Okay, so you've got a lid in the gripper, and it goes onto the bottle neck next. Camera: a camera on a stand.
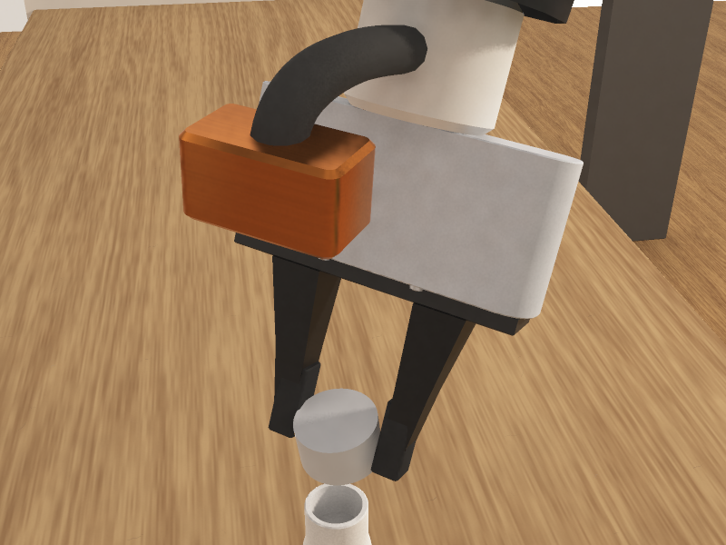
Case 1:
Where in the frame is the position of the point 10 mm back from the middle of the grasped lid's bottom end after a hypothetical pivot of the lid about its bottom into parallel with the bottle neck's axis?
(341, 431)
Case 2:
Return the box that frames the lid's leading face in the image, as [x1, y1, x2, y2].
[301, 421, 382, 485]
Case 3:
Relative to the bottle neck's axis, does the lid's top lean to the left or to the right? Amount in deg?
Left, 6.9°
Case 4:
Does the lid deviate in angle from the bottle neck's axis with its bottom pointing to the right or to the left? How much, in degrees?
Right, 6.9°
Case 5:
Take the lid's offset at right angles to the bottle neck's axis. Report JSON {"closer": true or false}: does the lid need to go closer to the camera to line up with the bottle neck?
{"closer": false}
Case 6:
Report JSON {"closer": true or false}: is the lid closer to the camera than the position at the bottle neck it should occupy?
{"closer": true}
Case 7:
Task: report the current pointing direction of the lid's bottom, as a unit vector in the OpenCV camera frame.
[0.11, 0.78, 0.62]
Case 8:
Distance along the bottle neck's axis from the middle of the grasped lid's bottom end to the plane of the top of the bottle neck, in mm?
29 mm
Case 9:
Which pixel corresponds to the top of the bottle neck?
(336, 503)
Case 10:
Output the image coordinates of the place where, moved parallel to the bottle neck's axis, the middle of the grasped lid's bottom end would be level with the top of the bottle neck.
(342, 510)
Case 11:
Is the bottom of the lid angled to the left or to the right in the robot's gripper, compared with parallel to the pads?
Right
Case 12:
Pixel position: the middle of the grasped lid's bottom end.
(341, 452)
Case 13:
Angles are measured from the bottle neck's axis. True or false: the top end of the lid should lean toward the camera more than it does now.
False
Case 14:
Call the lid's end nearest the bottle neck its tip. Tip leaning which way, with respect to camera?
Away from the camera.
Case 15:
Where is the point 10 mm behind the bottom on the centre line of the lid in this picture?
(338, 433)
